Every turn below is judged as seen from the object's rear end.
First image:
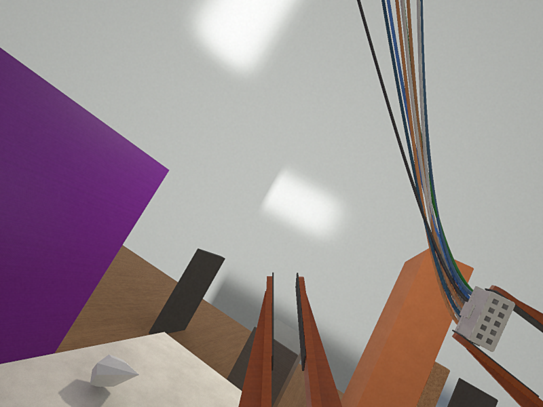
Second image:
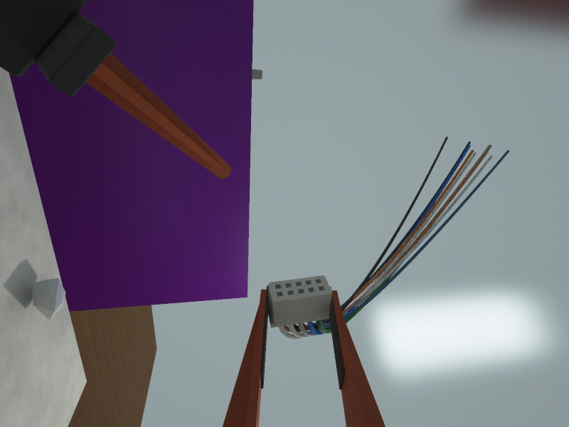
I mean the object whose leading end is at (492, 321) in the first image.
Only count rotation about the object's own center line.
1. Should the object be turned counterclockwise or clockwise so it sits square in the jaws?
Counterclockwise
